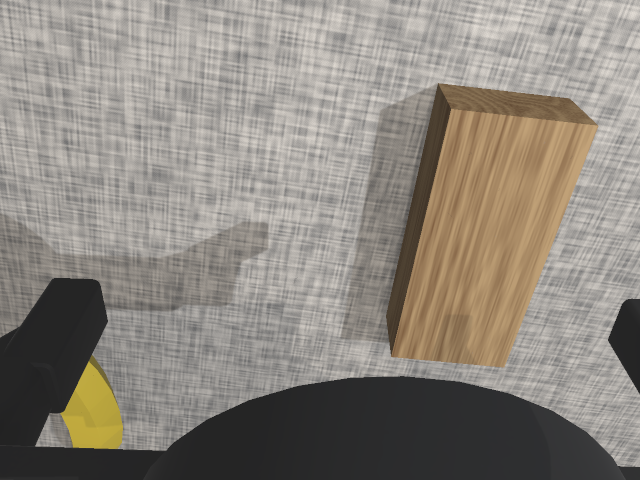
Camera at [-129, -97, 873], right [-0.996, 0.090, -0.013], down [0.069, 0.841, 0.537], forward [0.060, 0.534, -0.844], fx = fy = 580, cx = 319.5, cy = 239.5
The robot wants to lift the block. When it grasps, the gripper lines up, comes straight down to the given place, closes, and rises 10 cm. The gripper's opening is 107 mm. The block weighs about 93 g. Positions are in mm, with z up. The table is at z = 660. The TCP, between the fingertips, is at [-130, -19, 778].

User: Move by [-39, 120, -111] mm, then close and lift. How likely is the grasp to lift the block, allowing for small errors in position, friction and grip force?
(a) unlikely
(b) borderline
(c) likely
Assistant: a

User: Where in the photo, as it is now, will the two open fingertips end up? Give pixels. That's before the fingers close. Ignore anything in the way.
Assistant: [332, 347] and [555, 355]

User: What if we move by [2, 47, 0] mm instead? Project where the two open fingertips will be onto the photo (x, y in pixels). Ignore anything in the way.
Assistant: [152, 447] and [574, 461]

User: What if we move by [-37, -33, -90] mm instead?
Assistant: [288, 25] and [637, 39]

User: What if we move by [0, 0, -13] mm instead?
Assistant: [123, 267] and [591, 284]
